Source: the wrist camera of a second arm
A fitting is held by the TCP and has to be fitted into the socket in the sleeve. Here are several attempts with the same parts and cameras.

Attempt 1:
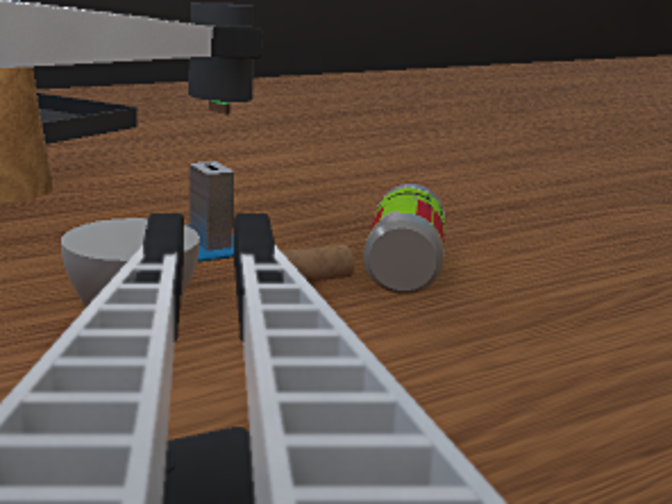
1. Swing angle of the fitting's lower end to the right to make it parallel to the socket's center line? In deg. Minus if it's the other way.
+1.4
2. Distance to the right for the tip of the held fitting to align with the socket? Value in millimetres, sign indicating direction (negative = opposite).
-2.6
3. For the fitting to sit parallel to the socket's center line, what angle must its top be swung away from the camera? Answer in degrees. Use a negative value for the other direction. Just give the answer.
-0.4
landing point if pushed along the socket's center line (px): [218, 168]
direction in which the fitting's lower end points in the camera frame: [-0.03, 0.97, 0.25]

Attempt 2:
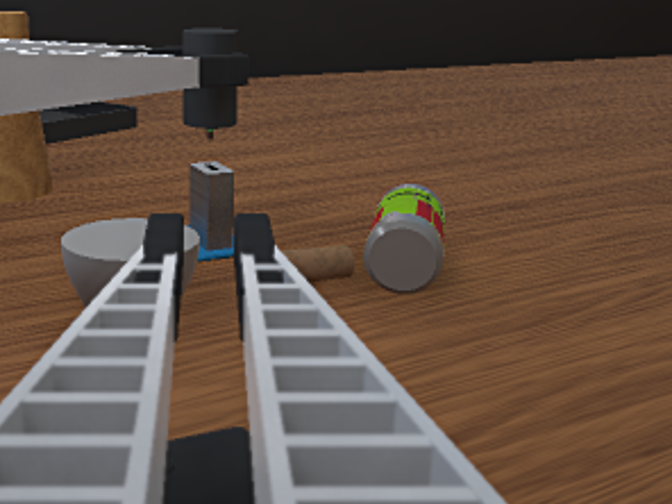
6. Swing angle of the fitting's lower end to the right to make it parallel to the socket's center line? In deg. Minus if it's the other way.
0.0
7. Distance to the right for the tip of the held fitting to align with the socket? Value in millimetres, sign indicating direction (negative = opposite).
+0.8
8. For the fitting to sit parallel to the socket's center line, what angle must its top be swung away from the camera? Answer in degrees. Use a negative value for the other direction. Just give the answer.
0.0
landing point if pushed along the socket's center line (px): [209, 168]
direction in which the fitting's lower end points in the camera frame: [-0.01, 0.97, 0.26]

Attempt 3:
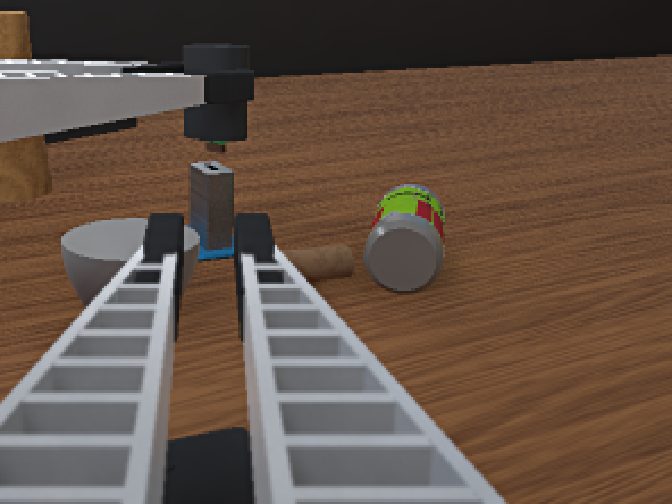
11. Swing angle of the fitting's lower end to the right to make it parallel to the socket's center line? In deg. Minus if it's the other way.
-0.9
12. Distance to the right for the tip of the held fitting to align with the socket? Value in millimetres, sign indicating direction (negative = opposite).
-1.4
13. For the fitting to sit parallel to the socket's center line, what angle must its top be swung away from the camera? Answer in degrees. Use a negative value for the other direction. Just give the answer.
-2.3
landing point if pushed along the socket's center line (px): [215, 168]
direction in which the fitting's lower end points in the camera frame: [0.01, 0.97, 0.22]
